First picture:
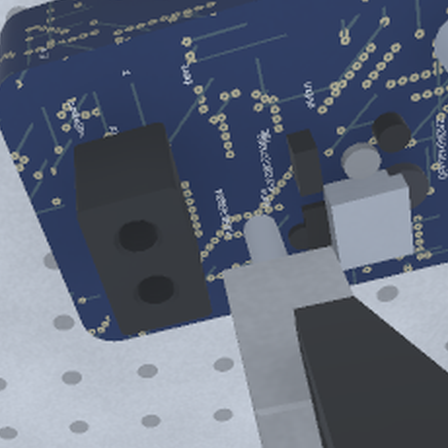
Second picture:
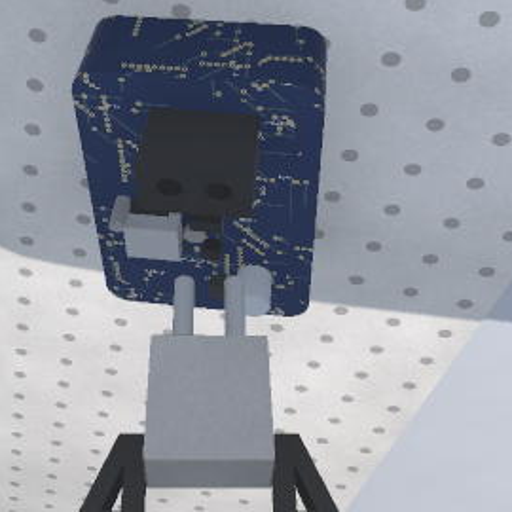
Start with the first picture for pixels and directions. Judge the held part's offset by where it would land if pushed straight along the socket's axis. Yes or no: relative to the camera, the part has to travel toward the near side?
No

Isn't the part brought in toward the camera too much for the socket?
Yes

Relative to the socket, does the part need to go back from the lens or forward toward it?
Back from the lens, 4 mm.

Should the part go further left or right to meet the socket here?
left

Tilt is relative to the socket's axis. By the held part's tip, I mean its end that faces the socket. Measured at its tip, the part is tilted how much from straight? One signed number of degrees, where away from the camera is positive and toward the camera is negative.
+8°

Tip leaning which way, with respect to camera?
Away from the camera.
